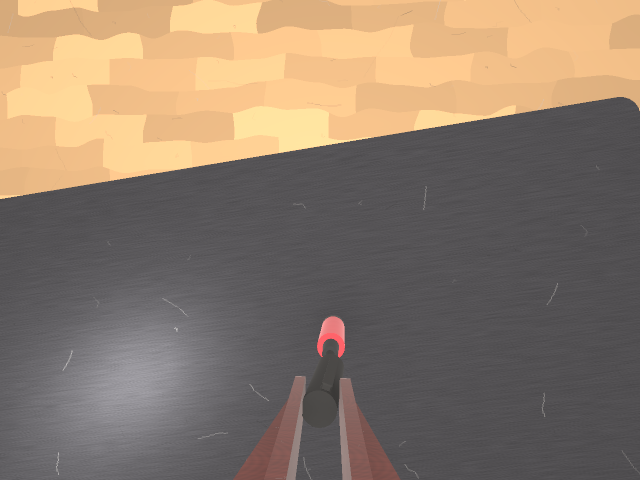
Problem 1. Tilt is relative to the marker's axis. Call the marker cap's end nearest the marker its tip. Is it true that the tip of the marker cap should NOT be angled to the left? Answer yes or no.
no
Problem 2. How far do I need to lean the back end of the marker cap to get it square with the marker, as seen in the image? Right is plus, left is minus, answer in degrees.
3°
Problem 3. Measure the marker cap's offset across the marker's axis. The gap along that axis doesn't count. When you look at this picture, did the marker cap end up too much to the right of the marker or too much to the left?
right
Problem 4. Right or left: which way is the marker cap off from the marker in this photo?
It's off to the right.
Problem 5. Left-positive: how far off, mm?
-1.1 mm
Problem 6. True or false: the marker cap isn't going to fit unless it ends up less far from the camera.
False
